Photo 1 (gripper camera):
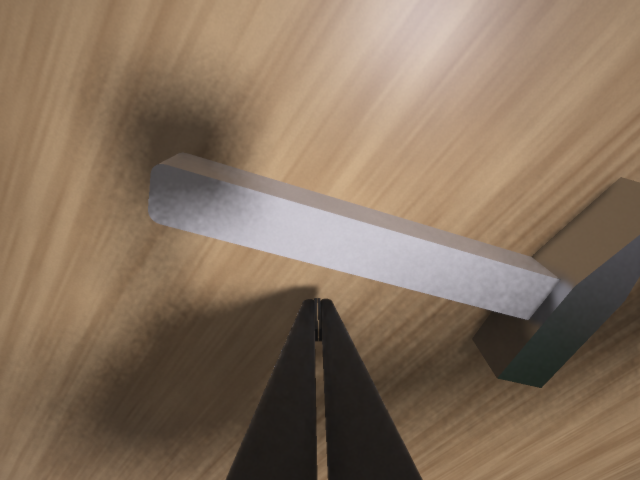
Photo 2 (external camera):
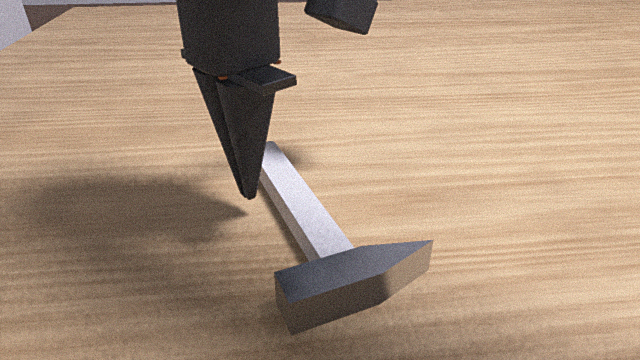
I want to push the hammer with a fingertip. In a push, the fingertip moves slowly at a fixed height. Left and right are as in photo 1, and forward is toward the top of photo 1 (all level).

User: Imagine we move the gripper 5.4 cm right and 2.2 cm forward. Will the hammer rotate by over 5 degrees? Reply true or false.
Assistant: true

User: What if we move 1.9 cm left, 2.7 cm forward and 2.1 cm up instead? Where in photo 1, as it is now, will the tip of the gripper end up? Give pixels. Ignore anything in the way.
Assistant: (256, 277)

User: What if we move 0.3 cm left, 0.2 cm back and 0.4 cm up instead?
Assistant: (309, 313)

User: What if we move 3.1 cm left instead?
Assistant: (241, 305)
